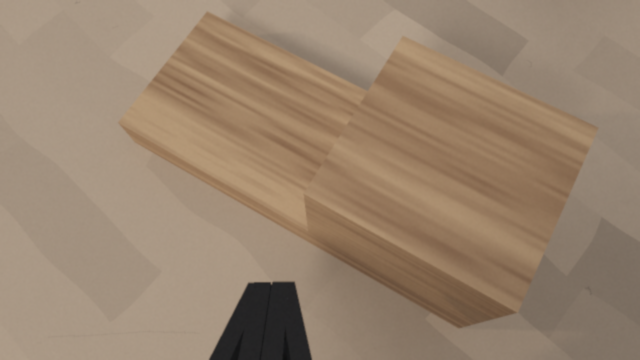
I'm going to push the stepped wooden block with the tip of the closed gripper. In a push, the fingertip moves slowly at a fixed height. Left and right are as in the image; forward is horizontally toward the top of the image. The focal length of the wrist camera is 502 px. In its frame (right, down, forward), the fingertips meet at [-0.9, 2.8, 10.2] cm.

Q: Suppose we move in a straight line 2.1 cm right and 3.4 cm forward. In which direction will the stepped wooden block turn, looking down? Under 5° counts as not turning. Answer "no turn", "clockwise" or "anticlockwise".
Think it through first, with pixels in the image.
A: The push goes from [273, 316] to [370, 163].
In the image, it goes mostly up.
The center of mass is at [374, 170]. Projected to the push's height, it's at [382, 140].
The push's line passes through the center of mass.
Pushing up, through the center of mass, slides it with almost no turn.
Answer: no turn
